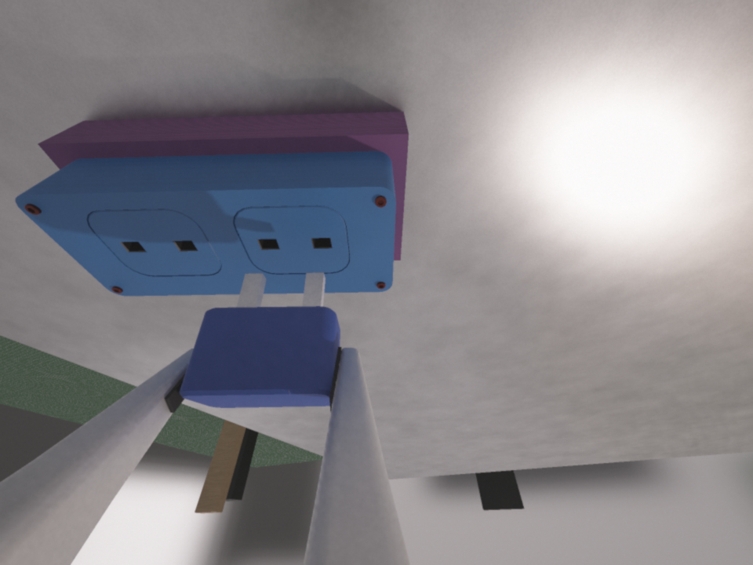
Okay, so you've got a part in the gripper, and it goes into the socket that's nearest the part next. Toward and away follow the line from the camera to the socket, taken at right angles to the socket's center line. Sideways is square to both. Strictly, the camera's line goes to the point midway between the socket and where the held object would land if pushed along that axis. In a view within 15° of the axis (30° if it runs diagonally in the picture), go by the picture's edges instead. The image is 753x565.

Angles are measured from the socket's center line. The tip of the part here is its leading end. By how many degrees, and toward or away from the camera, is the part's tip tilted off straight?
10 degrees, toward the camera.
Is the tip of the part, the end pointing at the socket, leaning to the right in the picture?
No
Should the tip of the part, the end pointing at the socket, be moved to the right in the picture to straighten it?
Yes
